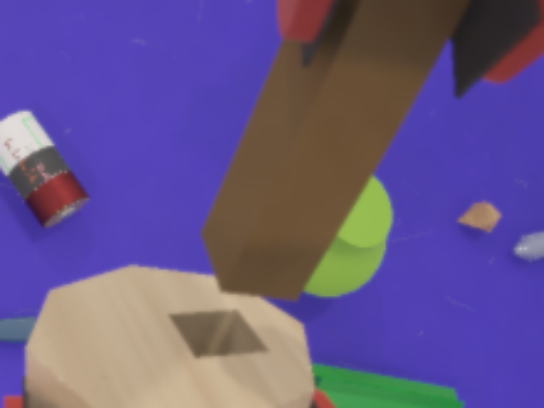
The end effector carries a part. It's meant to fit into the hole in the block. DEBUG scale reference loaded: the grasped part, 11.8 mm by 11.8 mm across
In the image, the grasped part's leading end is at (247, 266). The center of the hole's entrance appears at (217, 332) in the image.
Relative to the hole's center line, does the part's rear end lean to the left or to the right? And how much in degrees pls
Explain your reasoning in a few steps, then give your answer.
Tip at (247, 266)
30 mm back along its center line: (338, 86)
If it were straight, that would be at (279, 55)
The difference has a component of 60.0 px to the right
At about 8.42 px/mm, that's 60.0 / 8.42 = 7.1 mm
Its rear end leans asin(7.1 / 30) = 14° that way, so its tip points to the left
Answer: Right, 14°
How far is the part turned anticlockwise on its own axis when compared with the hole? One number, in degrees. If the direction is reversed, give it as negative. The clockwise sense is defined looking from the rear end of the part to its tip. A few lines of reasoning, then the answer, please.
Across its tip, its midline runs from (209, 261) to (283, 271)
Matched to the hole, that would run from (210, 264) to (282, 268)
So it's rolled about 5° clockwise
Answer: -5
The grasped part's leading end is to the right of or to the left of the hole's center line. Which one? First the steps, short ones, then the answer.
Tip at (247, 266), hole at (217, 332)
Gap along the axis ≈ 12.2 mm
Pushed straight in, it lands at (234, 338)
Its miss has a component of 17.2 px to the right
Scale that way ≈ 6.6 px/mm
Offset = 17.2 / 6.6 = 2.6 mm
Answer: Right
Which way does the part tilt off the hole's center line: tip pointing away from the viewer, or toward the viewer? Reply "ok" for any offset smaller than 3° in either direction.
Away
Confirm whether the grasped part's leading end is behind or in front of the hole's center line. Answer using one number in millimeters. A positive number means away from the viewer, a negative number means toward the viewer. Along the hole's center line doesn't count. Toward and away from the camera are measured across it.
-0.9
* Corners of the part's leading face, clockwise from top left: (199, 233), (271, 243), (296, 301), (220, 292)
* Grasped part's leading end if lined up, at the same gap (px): (230, 260)
